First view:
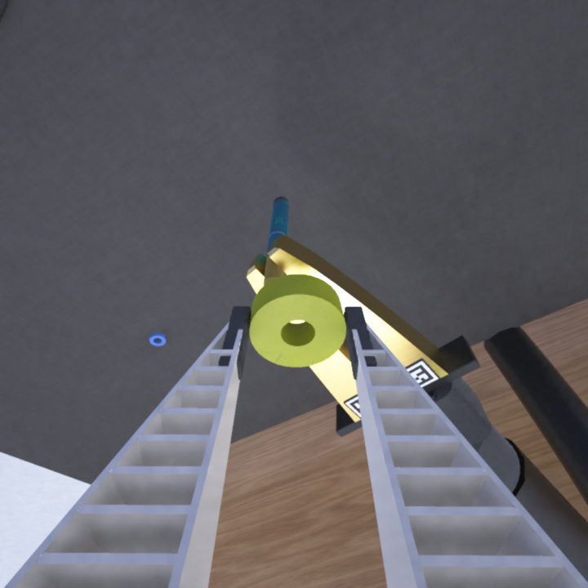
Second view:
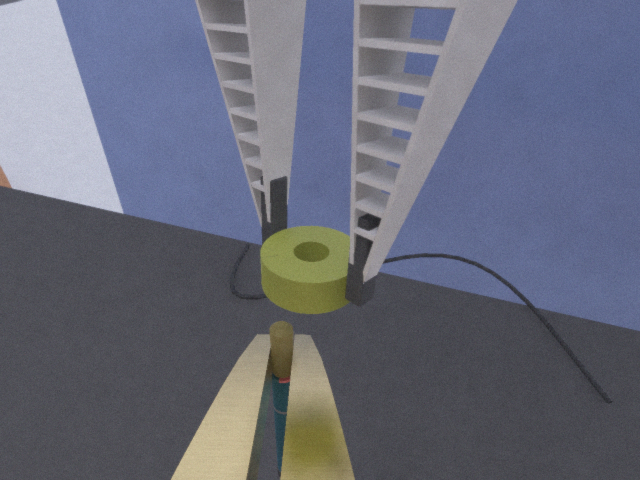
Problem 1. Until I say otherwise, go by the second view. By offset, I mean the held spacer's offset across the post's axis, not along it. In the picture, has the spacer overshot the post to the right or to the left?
It has overshot to the right.

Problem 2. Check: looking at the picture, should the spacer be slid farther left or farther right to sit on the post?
Farther left

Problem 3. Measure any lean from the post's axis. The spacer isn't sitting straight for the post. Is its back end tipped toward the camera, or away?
Toward

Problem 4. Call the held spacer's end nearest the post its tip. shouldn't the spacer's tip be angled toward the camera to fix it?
yes

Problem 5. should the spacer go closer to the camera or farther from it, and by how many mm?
farther from the camera, 4 mm
